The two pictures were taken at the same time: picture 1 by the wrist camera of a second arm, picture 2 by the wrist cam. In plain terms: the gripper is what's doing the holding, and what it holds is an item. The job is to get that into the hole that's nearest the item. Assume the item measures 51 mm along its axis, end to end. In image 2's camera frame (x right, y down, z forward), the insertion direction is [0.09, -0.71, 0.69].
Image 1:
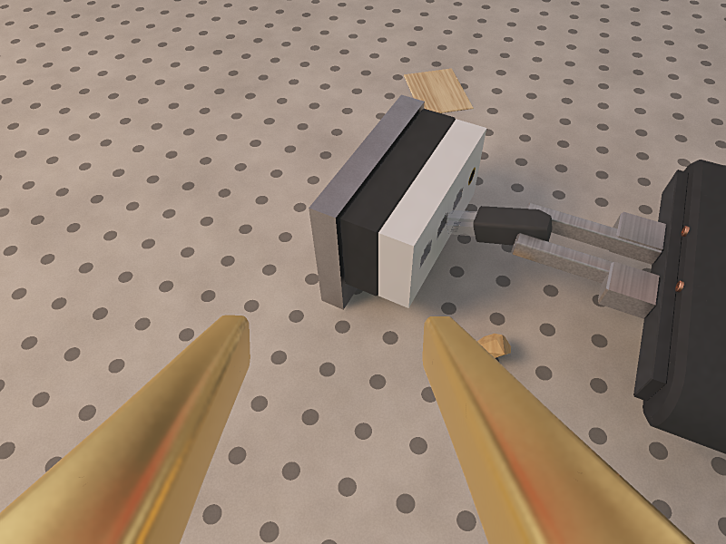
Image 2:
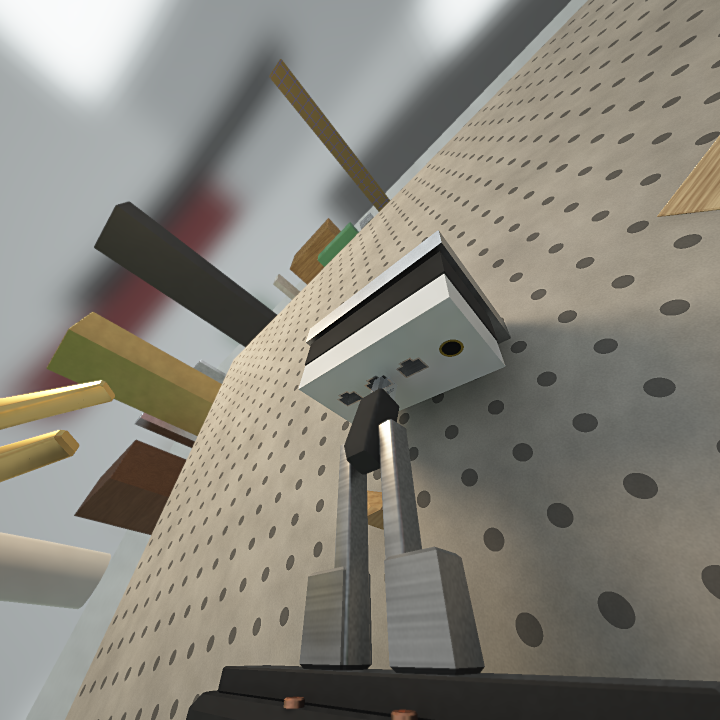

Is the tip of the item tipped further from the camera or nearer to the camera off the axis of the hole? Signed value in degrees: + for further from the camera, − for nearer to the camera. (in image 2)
15.2

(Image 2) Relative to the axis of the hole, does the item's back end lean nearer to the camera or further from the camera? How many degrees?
Nearer, 15.2 deg

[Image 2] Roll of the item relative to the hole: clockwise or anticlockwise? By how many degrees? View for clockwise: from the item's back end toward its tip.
Anticlockwise, 1.4 deg

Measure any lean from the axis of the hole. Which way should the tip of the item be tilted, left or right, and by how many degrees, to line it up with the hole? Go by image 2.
Left, 7.6 degrees

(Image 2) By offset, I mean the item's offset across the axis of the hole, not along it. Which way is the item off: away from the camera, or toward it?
toward
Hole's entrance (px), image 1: [442, 225]
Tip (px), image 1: [450, 222]
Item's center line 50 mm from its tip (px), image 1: [548, 229]
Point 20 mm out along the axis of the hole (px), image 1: [478, 238]
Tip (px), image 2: [384, 385]
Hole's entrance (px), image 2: [379, 384]
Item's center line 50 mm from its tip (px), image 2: [364, 461]
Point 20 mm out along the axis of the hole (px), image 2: [377, 416]
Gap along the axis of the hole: 0.0028 m
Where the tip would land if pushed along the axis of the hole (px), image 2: [384, 381]
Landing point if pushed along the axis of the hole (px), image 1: [445, 220]

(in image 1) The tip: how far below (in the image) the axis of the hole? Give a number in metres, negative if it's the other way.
-0.0033

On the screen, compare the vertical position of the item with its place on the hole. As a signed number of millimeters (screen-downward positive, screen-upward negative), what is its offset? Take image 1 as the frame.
-3.3 mm

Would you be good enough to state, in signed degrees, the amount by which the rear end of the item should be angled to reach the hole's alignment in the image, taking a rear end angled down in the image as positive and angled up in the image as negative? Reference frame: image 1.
+14.3°

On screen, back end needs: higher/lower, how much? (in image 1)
Lower, 14.3°
